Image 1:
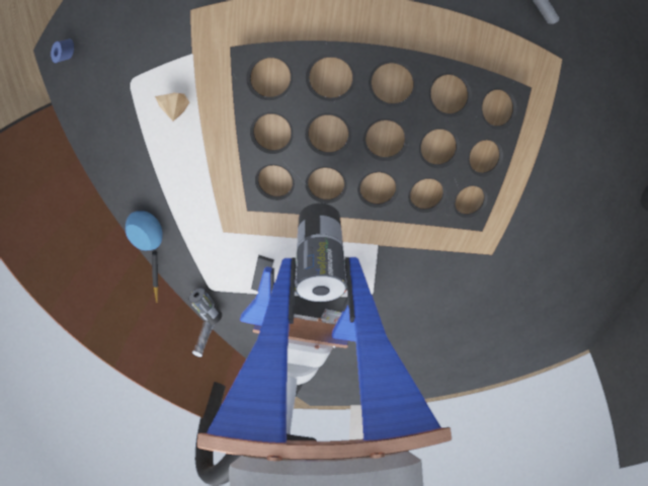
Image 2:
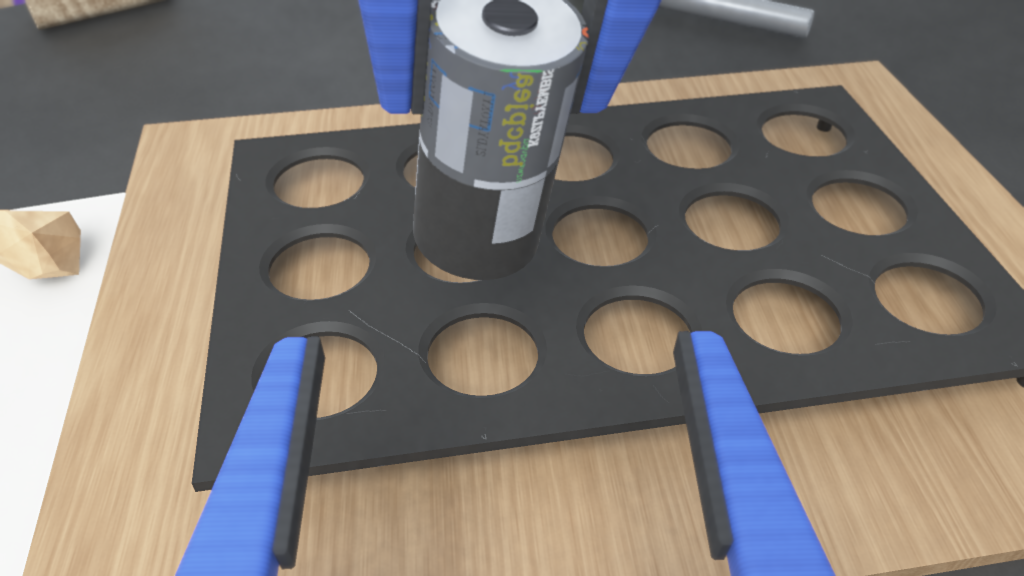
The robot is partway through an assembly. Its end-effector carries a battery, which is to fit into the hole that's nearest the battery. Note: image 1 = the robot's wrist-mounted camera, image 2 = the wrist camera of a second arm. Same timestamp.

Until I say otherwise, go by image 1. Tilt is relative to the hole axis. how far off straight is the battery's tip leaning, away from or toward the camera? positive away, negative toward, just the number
-8°
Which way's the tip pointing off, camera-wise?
Toward the camera.
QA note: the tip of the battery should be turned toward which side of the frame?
Right
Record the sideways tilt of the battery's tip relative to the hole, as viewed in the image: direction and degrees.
Left, 8°
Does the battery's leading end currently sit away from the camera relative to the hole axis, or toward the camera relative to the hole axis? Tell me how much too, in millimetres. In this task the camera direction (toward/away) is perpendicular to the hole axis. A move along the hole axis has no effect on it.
away, 3 mm
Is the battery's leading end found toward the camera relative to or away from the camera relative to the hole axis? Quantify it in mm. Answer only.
away, 3 mm
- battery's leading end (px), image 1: (319, 218)
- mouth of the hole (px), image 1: (325, 185)
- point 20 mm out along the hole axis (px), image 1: (323, 199)
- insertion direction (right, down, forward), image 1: [0.08, -0.65, 0.76]
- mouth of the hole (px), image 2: (482, 347)
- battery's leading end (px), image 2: (476, 232)
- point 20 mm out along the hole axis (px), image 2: (480, 286)
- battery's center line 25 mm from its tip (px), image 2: (490, 139)
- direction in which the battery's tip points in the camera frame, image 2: [-0.14, 0.63, 0.77]
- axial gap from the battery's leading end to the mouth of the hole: 38 mm
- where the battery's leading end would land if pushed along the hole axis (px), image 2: (480, 357)
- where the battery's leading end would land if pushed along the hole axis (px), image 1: (324, 189)
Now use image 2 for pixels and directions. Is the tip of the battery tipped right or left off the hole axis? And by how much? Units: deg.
left, 8 deg
